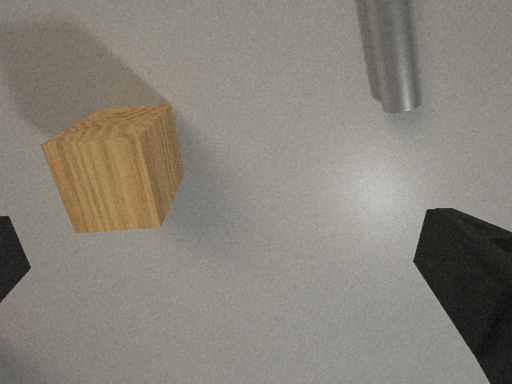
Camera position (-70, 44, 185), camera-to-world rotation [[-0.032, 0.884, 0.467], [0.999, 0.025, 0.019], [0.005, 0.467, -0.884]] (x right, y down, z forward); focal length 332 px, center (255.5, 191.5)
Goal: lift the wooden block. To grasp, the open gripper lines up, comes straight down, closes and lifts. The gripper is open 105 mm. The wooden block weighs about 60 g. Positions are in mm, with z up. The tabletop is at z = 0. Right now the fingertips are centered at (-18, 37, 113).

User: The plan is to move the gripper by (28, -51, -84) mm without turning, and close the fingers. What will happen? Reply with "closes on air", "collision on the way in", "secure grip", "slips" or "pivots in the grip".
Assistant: secure grip

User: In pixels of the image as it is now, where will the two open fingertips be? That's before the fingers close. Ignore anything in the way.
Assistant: (37, 186) and (237, 183)

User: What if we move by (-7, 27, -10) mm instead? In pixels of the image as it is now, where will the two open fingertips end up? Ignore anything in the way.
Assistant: (131, 202) and (504, 196)

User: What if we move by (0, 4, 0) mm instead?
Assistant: (38, 242) and (435, 236)

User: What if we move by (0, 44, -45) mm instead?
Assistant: (208, 174) and (479, 170)
